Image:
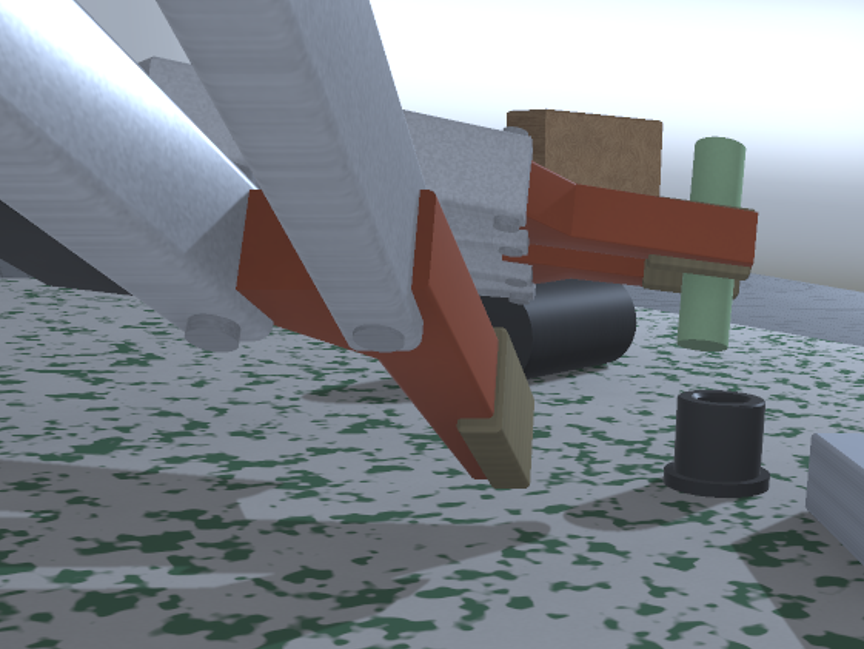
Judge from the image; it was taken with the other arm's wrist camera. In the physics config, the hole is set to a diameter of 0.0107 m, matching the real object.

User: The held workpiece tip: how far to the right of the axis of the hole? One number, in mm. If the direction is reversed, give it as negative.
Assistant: -4.6

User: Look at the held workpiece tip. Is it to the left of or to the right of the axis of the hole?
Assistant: left

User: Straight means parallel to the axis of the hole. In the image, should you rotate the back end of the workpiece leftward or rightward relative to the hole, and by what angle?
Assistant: Leftward, 2°

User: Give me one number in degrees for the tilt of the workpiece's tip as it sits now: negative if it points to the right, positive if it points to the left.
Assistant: +2°

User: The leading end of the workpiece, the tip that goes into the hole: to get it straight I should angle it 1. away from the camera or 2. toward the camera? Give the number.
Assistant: 1

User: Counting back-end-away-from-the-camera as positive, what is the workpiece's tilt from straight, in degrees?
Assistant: 20 degrees

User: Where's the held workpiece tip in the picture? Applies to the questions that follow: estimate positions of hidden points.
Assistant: (702, 345)

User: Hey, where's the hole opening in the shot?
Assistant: (721, 397)

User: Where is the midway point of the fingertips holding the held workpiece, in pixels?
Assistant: (745, 256)

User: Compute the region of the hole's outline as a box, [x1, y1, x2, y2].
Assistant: [695, 392, 747, 402]

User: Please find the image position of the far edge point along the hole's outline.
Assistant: (721, 393)

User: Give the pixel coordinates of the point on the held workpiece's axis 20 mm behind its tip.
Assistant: (711, 248)

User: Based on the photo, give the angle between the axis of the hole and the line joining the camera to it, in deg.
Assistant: 80

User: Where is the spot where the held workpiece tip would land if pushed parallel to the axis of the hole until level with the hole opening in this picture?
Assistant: (699, 394)

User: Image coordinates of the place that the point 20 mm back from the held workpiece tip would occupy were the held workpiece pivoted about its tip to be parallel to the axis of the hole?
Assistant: (708, 243)
